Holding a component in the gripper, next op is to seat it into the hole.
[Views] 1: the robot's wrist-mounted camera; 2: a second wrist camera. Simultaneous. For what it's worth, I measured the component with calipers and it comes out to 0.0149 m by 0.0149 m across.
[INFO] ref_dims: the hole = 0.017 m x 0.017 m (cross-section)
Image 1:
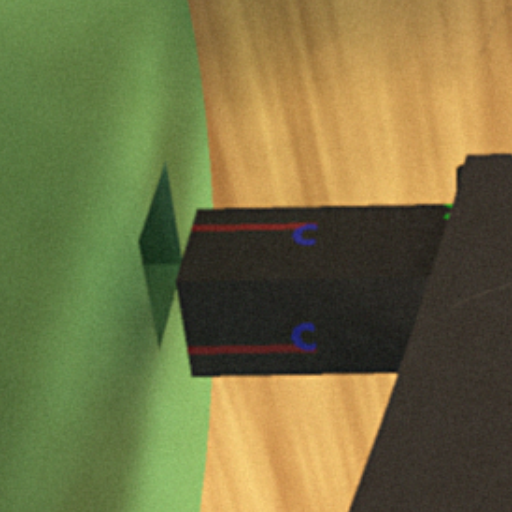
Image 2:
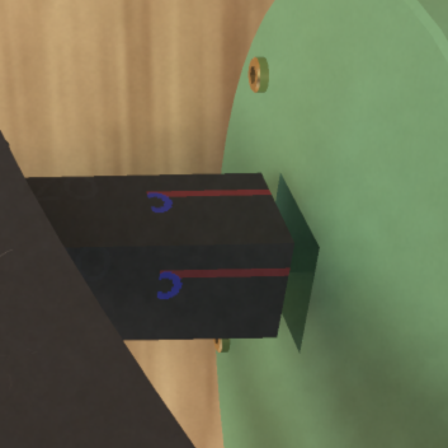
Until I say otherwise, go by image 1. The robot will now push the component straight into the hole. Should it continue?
No. Shift the component 4.8 mm toward the top of the picture. Then guide it straight in.
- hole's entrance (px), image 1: [162, 253]
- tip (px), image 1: [194, 291]
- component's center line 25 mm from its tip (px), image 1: [394, 287]
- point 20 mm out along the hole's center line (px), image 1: [321, 250]
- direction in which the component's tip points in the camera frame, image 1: [-1.00, 0.02, 0.01]
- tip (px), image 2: [269, 253]
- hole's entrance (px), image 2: [289, 261]
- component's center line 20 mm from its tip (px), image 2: [112, 256]
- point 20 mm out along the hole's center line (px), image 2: [137, 263]
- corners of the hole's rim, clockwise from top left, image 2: [280, 171], [319, 247], [299, 354], [264, 272]
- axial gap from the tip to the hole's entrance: 4.0 mm
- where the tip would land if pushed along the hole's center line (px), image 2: [300, 253]
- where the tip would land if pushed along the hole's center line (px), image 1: [161, 292]
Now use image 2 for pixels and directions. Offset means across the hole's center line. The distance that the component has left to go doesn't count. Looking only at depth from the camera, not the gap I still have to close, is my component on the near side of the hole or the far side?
It's on the near side.
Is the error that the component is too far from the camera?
No
